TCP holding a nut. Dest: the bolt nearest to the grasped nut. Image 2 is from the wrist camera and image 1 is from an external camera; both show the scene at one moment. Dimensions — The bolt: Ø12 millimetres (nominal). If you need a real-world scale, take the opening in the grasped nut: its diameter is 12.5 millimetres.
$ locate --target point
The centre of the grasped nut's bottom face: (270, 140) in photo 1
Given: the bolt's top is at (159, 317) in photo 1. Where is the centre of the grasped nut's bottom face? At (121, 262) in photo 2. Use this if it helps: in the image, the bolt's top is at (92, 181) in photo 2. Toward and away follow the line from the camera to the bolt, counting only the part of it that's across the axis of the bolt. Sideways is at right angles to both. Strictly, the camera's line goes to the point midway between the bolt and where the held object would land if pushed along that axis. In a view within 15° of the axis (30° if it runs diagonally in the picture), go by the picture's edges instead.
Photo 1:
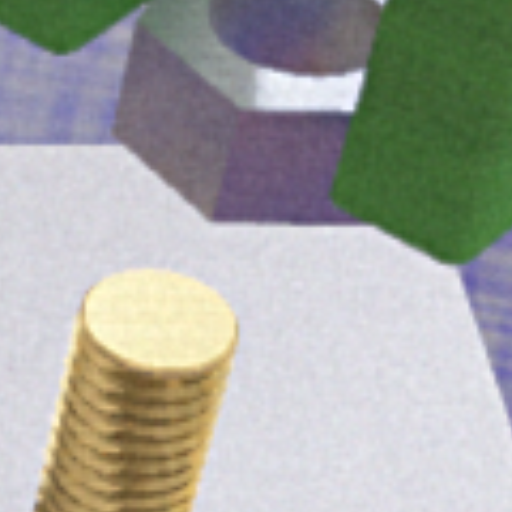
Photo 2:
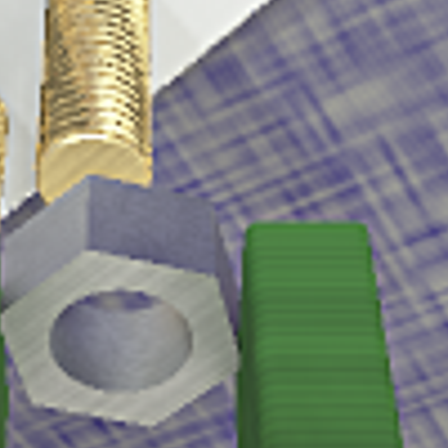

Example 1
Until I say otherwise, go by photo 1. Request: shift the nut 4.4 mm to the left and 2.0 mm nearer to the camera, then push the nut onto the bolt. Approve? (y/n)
Yes. It's already straight, so go ahead.
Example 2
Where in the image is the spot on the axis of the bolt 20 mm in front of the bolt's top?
(212, 101)
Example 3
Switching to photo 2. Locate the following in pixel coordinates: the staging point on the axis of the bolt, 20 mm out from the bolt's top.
(88, 321)
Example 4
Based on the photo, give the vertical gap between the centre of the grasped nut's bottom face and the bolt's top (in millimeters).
16.2 mm
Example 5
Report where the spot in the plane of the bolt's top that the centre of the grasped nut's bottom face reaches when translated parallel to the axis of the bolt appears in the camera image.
(122, 151)
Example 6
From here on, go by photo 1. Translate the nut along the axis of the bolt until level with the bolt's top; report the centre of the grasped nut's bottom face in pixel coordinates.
(224, 313)
